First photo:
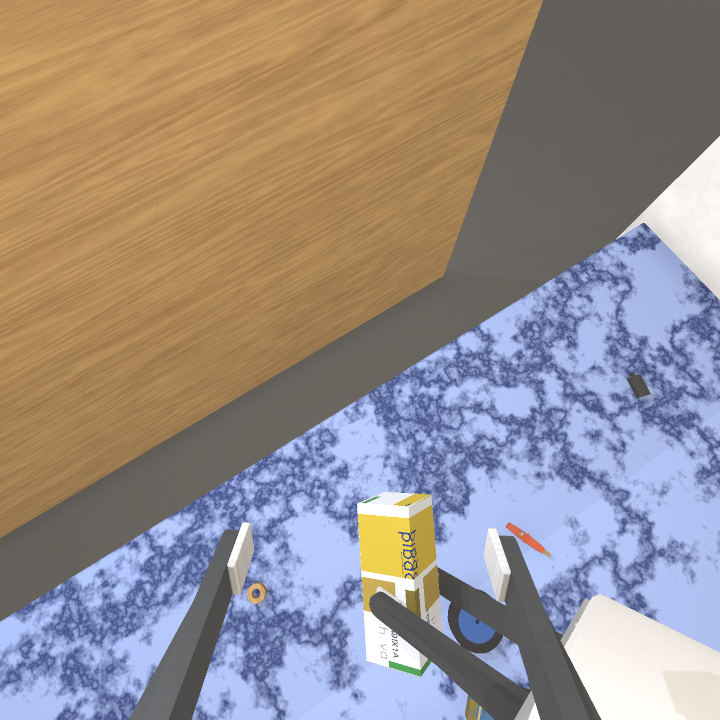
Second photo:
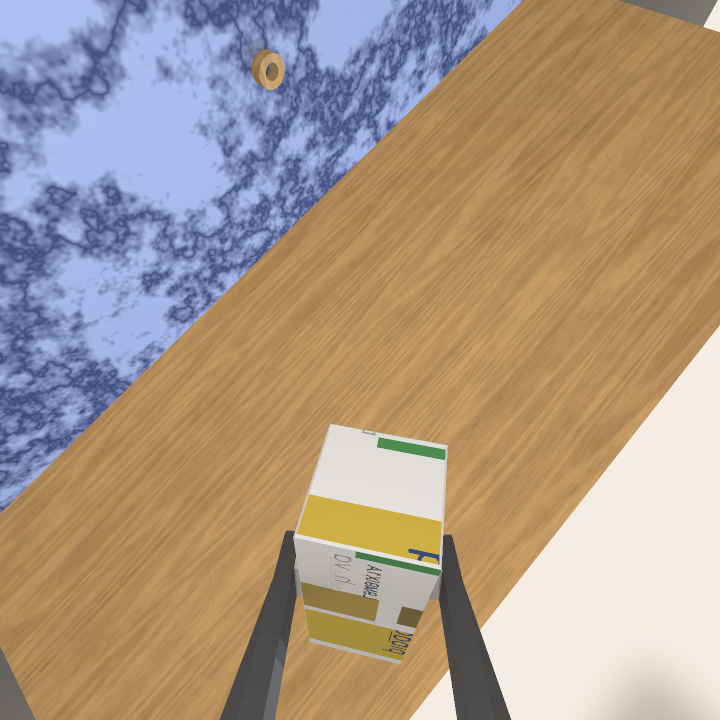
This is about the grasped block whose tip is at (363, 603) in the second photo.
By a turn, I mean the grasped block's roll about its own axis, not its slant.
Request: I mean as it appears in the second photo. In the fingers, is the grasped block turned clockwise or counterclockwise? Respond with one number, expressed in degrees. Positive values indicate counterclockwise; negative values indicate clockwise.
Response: -9.7

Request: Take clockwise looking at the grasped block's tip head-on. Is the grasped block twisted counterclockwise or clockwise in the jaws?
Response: Counterclockwise

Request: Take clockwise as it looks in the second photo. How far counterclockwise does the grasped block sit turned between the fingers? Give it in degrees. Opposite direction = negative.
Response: -9.7
